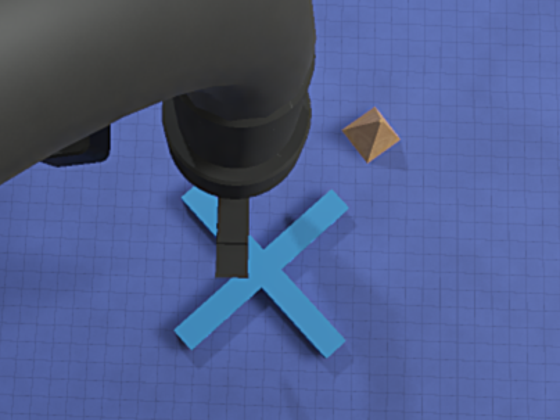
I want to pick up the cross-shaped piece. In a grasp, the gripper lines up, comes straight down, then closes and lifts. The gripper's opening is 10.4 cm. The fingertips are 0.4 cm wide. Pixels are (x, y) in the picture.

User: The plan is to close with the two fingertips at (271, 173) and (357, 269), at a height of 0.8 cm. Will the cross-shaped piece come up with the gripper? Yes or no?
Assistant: Yes
